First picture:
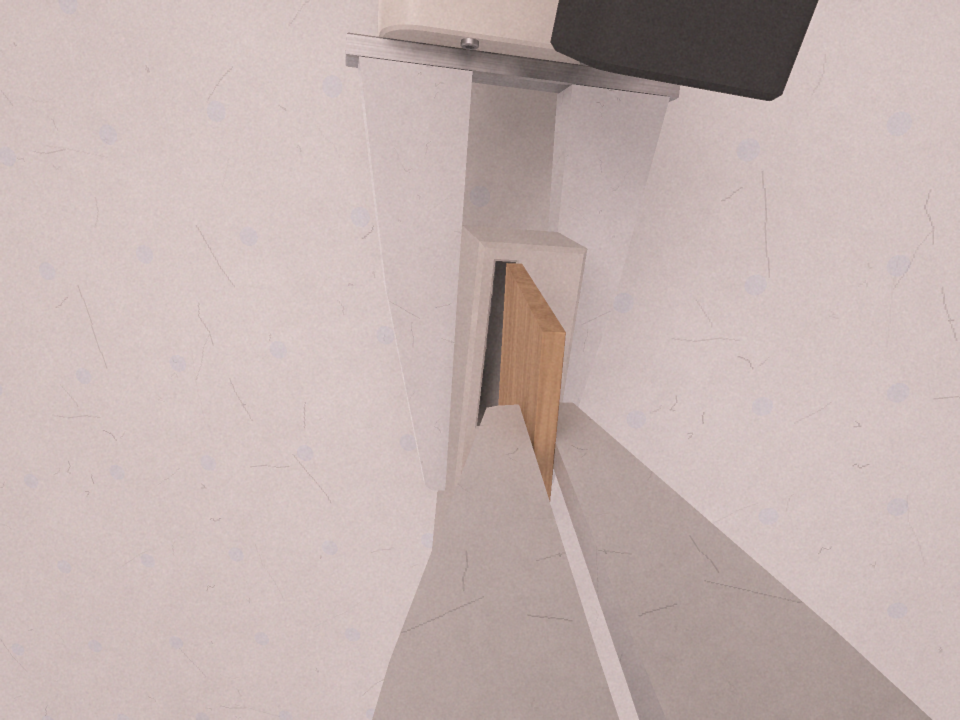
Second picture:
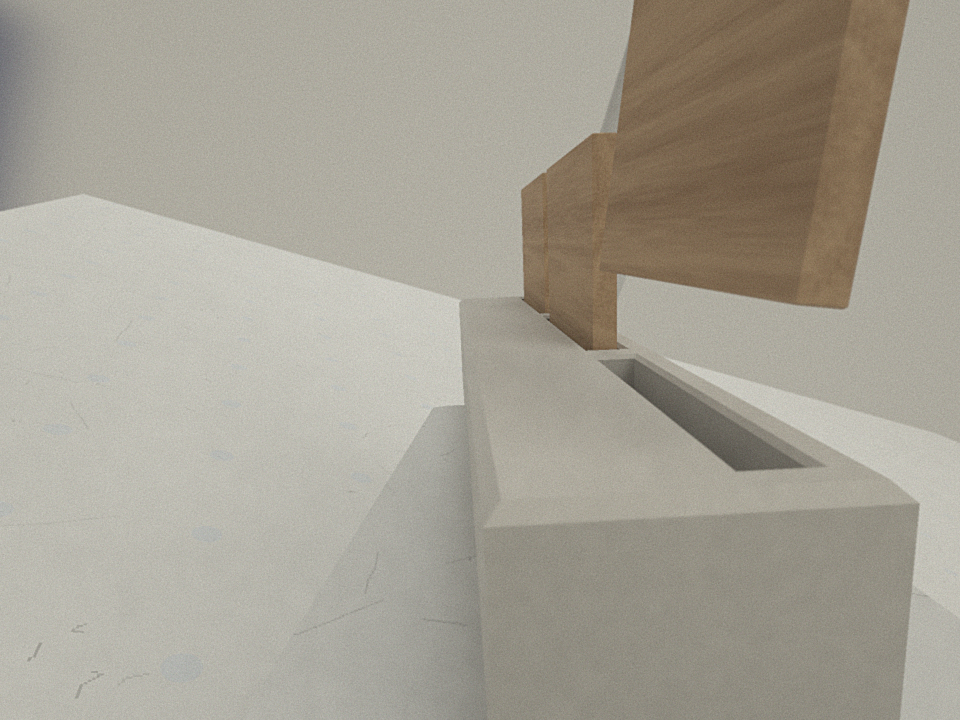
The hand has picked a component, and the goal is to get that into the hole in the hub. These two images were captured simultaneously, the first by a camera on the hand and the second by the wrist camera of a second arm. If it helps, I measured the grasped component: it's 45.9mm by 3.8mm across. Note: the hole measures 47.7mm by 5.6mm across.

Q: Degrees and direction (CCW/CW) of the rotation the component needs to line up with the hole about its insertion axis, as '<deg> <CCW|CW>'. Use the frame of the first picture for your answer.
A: 3 CW
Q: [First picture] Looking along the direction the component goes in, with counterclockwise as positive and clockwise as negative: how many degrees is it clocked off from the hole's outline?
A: 3°
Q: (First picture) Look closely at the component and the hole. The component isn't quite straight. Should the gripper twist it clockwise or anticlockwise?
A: clockwise
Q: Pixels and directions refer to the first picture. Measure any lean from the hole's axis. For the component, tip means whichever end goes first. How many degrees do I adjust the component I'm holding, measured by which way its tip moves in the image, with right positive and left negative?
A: -8°
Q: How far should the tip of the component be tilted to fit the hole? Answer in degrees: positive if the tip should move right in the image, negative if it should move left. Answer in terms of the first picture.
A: -8°
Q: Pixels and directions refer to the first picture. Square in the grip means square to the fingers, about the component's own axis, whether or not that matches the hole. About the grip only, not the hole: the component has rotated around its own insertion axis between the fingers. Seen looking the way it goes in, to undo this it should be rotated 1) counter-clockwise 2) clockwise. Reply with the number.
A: 1
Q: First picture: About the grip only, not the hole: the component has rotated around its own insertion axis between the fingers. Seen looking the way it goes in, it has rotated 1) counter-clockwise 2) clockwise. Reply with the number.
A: 2
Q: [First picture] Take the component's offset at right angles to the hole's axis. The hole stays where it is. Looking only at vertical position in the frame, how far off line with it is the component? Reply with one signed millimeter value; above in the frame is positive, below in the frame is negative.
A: +3 mm
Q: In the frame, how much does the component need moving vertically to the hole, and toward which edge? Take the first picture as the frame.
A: 3 mm, toward the bottom edge
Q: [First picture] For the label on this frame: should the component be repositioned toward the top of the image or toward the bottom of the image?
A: Bottom
